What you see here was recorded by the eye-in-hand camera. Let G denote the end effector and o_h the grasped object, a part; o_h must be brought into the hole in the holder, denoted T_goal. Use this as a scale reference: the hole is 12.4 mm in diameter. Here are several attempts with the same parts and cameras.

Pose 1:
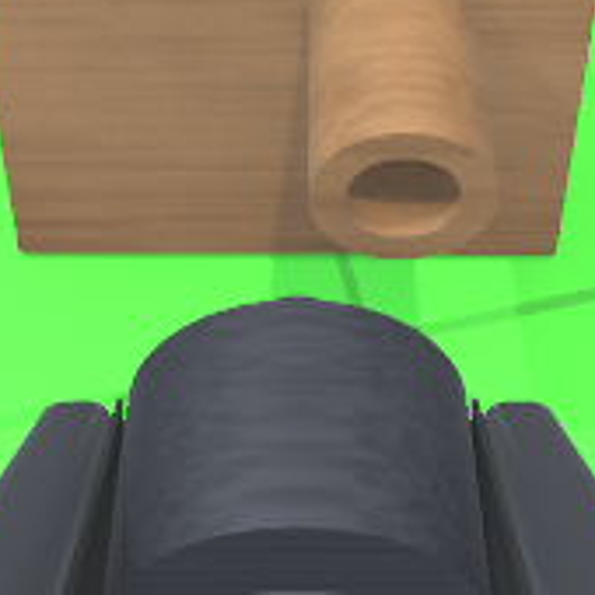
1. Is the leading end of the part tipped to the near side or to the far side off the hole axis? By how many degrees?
3° to the far side
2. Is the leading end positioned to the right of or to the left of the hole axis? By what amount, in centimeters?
1.14 cm left
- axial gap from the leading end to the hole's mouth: 1.43 cm

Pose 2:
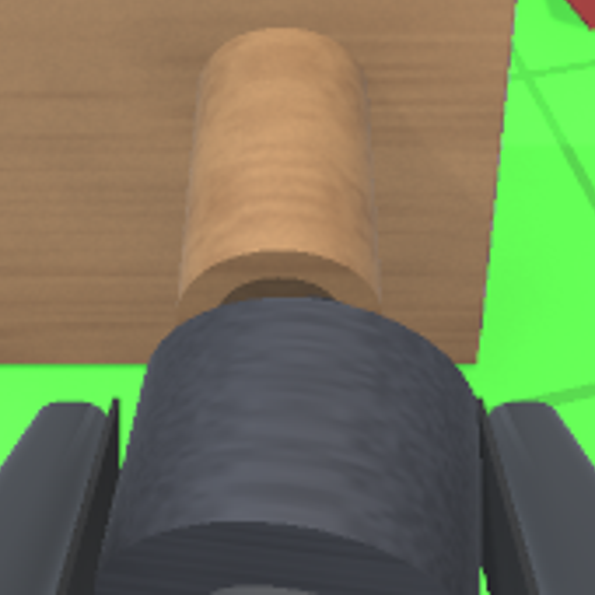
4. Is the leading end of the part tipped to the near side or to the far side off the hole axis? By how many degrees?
0°
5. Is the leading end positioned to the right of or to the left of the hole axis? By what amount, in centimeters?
0.40 cm right
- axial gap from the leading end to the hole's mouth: 0.07 cm

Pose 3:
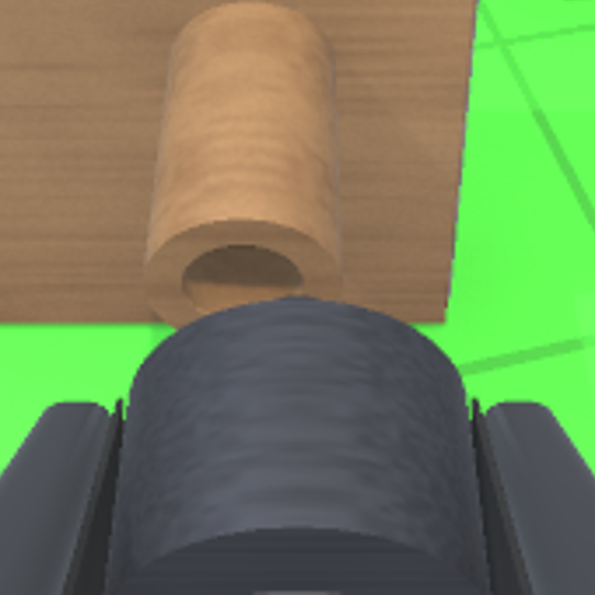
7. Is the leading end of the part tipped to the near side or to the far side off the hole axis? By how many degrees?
2° to the far side
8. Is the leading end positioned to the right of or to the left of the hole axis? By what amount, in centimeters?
0.56 cm right
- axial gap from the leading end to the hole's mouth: 0.54 cm

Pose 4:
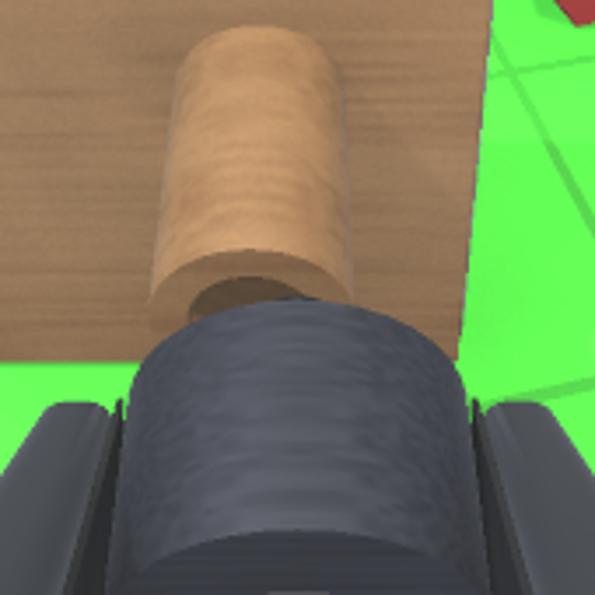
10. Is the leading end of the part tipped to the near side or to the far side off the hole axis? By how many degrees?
0°
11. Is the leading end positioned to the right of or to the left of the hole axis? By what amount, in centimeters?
0.45 cm right
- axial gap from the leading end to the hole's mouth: 0.05 cm

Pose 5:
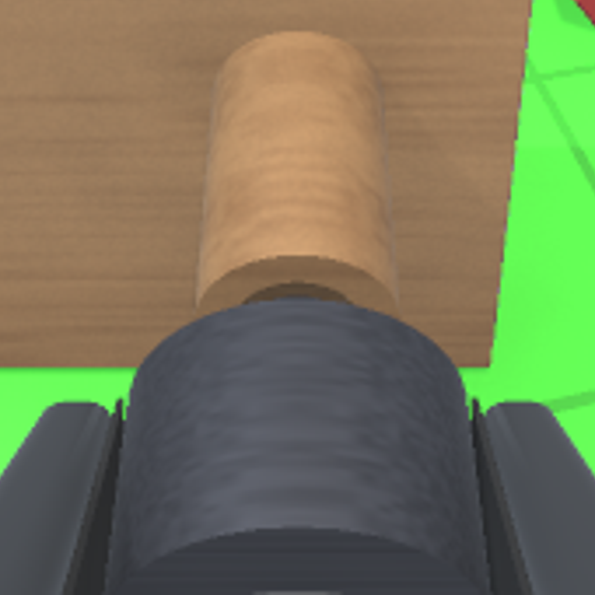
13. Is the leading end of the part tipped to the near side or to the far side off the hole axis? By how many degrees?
0°
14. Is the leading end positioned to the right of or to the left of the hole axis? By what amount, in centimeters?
0.00 cm
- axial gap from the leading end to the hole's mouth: 0.02 cm
